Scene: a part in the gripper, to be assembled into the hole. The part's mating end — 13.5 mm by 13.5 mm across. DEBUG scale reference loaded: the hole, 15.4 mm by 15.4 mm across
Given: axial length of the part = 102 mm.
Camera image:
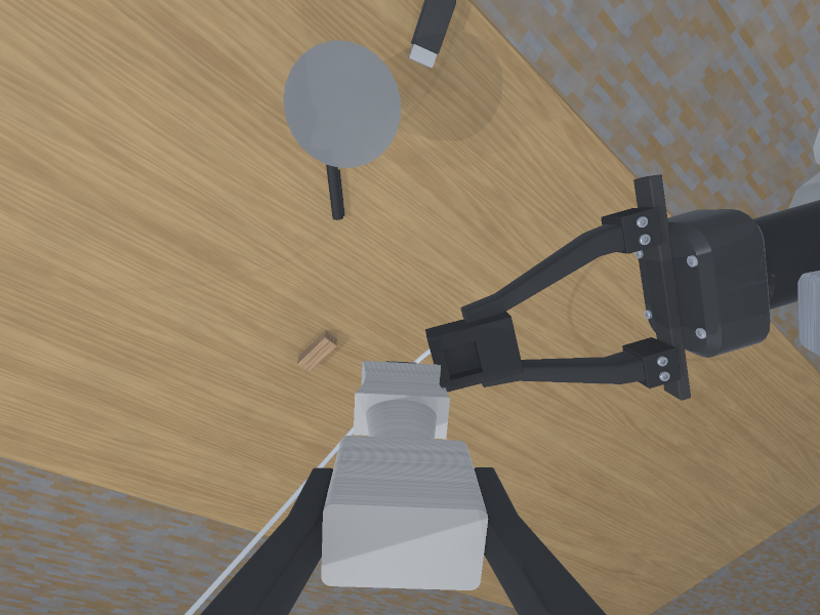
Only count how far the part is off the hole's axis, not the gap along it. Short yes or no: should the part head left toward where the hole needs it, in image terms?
No
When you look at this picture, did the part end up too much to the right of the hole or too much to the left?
left
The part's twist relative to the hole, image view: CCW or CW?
CW
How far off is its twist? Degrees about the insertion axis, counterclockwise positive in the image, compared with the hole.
-19
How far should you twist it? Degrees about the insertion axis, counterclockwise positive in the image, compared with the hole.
+19
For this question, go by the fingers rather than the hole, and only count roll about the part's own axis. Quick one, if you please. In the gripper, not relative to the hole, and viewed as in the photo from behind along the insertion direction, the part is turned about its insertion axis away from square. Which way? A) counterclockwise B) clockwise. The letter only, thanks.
B
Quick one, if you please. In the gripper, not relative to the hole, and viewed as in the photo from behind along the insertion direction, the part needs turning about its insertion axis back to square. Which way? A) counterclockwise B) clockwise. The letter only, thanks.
A
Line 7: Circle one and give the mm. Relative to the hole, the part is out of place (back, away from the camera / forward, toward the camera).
Back, away from the camera, 0.8 mm
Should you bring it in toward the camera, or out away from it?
In toward the camera
